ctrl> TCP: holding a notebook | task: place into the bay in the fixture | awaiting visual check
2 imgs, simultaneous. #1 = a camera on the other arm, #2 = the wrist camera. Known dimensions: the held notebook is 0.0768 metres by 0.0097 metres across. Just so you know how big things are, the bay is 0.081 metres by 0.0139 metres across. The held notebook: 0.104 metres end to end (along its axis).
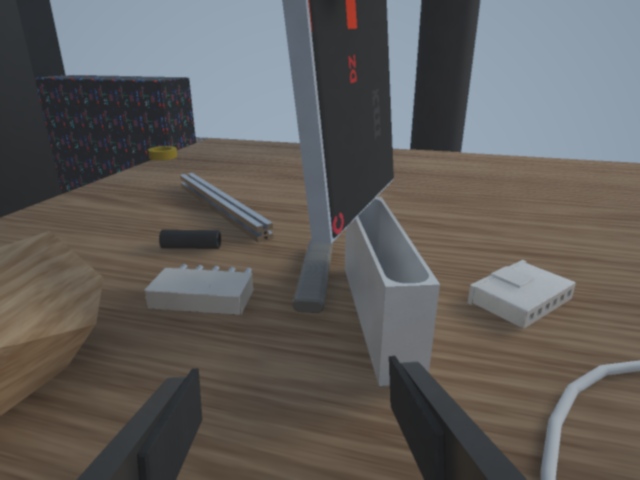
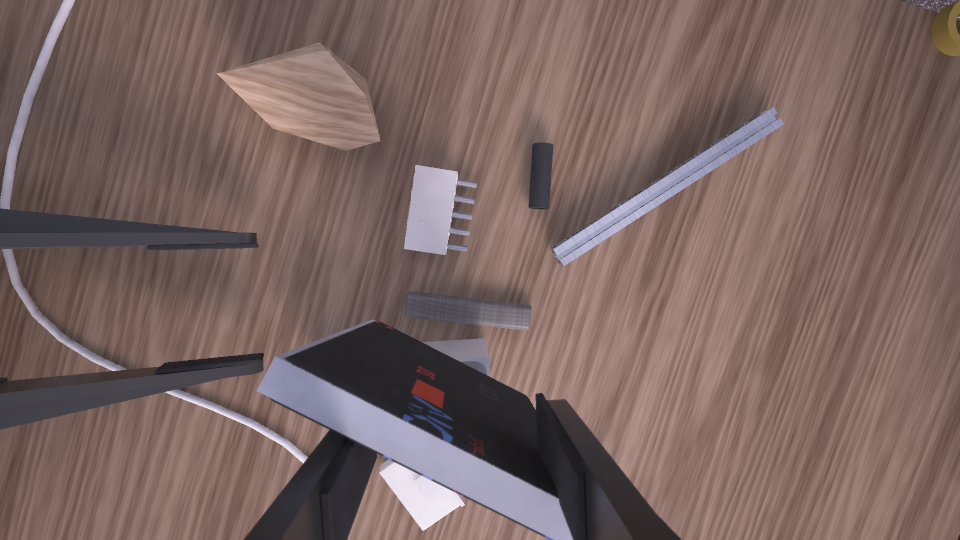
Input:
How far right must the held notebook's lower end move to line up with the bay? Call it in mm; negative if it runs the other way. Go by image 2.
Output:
-20.9
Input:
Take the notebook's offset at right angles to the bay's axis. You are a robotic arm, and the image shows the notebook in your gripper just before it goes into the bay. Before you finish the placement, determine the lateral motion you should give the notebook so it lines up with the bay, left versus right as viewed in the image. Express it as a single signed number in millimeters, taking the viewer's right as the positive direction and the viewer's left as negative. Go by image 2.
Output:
-20.9 mm
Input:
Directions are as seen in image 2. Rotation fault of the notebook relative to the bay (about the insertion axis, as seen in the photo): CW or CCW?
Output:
CW
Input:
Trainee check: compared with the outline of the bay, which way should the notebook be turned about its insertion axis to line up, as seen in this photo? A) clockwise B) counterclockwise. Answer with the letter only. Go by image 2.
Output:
B
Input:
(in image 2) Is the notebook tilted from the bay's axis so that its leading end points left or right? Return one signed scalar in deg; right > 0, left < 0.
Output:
2
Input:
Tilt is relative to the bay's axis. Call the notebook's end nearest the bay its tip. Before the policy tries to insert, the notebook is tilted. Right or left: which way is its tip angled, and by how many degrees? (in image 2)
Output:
Right, 2 degrees
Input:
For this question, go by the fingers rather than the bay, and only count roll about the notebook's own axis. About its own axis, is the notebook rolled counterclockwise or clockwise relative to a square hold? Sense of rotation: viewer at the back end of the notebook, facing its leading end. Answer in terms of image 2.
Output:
clockwise
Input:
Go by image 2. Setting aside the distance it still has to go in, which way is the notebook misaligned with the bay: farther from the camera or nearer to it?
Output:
Nearer
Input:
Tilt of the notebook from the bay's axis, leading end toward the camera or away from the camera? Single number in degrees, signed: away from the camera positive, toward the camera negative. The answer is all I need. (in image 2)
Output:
6
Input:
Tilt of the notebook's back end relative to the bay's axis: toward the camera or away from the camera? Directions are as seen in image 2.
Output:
toward
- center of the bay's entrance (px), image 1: (383, 231)
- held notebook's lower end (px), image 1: (359, 205)
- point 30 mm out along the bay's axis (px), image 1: (388, 154)
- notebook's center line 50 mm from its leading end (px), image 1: (350, 83)
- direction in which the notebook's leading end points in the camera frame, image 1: [0.11, 0.91, 0.40]
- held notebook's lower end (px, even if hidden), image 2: (448, 367)
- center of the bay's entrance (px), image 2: (394, 381)
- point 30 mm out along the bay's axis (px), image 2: (383, 407)
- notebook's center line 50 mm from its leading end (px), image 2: (444, 395)
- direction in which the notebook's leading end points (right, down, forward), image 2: [-0.05, 0.04, 1.00]
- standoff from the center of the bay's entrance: 2.5 mm
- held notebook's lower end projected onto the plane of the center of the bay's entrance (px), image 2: (448, 366)
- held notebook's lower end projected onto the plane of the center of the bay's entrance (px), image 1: (359, 210)
